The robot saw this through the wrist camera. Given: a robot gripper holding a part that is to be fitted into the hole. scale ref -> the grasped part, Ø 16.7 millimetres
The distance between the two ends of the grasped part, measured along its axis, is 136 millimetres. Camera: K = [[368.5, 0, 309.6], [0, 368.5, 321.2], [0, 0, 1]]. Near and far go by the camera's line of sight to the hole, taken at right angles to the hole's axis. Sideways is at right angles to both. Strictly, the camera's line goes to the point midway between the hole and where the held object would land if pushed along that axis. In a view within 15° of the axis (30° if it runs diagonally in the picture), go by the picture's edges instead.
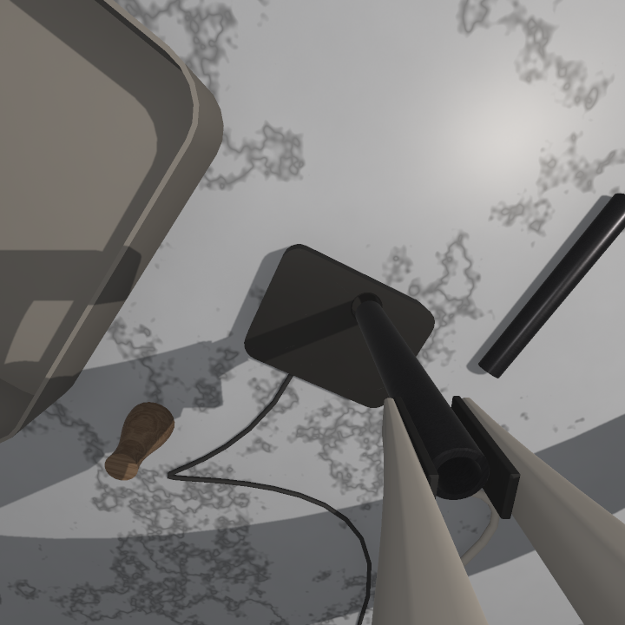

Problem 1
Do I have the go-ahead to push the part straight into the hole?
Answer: Yes. It's lined up and straight, so slide it straight in.
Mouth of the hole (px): (366, 307)
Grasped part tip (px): (369, 313)
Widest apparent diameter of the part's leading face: 28 px
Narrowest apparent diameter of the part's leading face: 26 px
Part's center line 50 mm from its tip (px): (386, 346)
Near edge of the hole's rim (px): (360, 296)
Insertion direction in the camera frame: [-0.02, -0.33, 0.95]
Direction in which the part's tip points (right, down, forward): [-0.02, -0.33, 0.95]
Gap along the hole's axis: 11.5 mm
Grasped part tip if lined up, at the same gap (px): (369, 313)
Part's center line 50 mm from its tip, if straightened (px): (386, 346)
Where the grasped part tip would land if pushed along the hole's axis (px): (366, 308)
